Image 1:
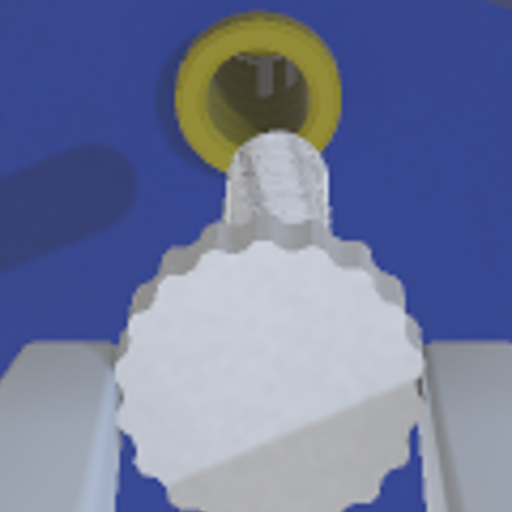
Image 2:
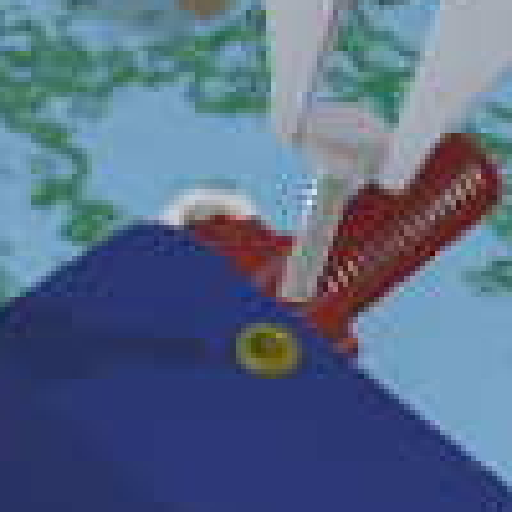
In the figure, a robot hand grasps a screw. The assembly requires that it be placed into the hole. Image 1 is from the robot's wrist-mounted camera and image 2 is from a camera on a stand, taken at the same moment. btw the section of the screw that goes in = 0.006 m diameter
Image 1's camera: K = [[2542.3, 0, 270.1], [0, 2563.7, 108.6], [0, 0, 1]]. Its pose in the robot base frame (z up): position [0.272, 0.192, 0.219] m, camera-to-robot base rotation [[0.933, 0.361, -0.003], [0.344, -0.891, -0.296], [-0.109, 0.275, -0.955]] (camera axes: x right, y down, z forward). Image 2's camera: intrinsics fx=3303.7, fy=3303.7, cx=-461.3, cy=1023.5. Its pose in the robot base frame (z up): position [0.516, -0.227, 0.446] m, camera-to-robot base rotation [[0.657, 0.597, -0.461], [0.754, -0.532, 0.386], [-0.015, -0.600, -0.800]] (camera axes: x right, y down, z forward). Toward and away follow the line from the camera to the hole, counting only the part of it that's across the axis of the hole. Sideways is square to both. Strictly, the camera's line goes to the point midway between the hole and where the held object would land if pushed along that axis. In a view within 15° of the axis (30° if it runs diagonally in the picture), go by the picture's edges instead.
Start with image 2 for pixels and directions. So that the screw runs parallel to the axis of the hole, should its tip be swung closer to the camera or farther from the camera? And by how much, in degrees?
Farther, 3°
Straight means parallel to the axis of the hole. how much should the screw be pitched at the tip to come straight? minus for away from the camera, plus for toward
-3°
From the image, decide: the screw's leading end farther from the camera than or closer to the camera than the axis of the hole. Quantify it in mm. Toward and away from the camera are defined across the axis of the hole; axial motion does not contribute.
Closer, 0.4 mm
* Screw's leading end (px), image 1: (277, 178)
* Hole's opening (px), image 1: (258, 102)
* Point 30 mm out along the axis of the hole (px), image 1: (255, 282)
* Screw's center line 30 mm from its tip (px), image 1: (270, 362)
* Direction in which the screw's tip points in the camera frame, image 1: [0.01, -0.26, 0.96]
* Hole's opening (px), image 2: (268, 344)
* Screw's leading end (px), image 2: (294, 291)
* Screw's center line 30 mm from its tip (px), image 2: (344, 149)
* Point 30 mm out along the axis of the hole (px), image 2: (314, 215)
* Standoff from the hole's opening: 13.4 mm
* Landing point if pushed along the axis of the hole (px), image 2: (274, 348)
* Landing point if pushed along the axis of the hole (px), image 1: (277, 105)
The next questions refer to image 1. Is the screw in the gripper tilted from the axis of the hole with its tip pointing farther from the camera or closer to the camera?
Farther
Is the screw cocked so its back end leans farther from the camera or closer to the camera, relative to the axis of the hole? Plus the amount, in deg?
Closer, 3°
